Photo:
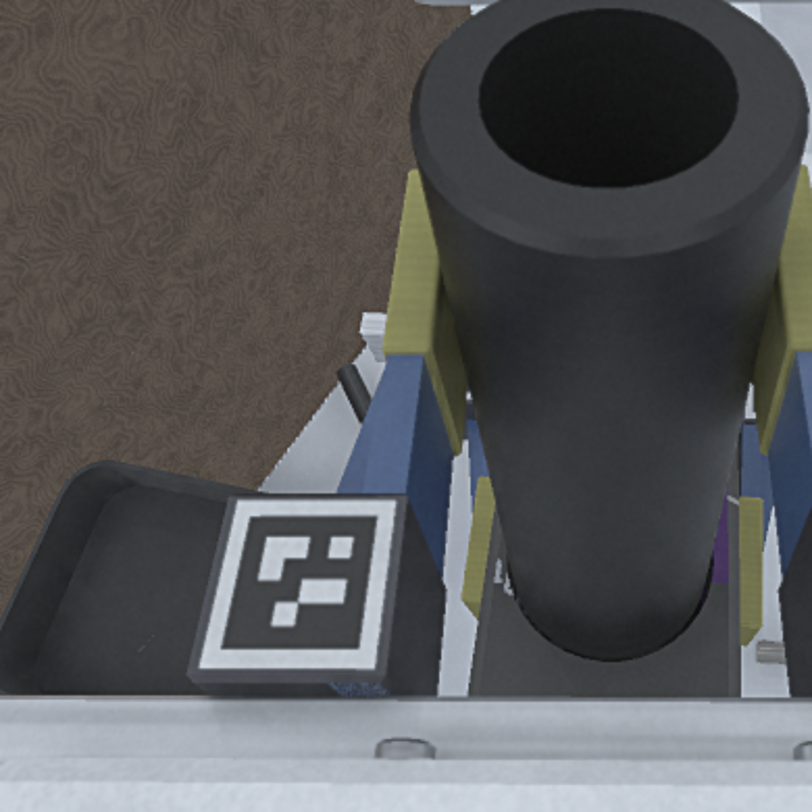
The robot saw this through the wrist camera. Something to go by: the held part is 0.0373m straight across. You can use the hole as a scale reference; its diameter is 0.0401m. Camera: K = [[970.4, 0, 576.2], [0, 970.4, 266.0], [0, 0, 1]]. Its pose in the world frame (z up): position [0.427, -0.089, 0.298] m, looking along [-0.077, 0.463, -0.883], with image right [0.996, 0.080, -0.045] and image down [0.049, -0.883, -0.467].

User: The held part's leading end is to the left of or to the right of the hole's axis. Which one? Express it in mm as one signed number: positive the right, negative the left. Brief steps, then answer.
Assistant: Tip at x=609, y=557, hole at x=609, y=553
Gap along the axis ≈ 1.7 mm
Pushed straight in, it lands at x=609, y=560
Its miss has a component of 0.8 px to the left
Scale that way ≈ 5.17 px/mm
Offset = 0.8 / 5.17 = 0.2 mm
Answer: -0.2
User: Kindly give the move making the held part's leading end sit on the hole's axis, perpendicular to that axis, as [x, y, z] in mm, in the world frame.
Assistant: [0.0, 1.3, -0.2]
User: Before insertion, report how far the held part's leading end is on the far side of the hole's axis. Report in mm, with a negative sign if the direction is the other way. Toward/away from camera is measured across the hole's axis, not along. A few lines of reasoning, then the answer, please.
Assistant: Tip at x=609, y=557, hole at x=609, y=553
Gap along the axis ≈ 1.7 mm
Pushed straight in, it lands at x=609, y=560
Its miss has a component of 6.7 px nearer to the camera
Scale that way ≈ 5.07 px/mm
Offset = 6.7 / 5.07 = 1.3 mm
Answer: -1.3
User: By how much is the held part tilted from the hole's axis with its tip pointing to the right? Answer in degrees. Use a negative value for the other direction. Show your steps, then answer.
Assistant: Tip at x=609, y=557
50 mm back along its center line: x=608, y=437
If it were straight, that would be at x=607, y=438
The difference has a component of 1.6 px to the right
At about 6.65 px/mm, that's 1.6 / 6.65 = 0.2 mm
Its tail end leans asin(0.2 / 50) = 0° that way
Answer: 0
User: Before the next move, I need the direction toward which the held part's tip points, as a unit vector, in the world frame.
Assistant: [0.00, -0.16, -0.99]
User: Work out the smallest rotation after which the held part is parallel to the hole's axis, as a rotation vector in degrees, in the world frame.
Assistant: [0, 0, 0]
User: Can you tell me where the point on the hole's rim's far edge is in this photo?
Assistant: x=608, y=458
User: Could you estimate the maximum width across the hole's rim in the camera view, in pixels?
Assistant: 207
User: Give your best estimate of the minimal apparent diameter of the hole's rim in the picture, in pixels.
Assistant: 201
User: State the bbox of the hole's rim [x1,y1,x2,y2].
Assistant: [506, 459, 712, 661]
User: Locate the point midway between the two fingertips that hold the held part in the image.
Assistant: x=607, y=232
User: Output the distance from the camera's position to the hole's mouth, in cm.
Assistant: 19.6 cm
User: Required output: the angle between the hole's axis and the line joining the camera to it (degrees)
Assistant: 20
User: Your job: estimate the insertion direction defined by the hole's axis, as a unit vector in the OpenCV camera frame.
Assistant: [0.03, 0.60, 0.80]
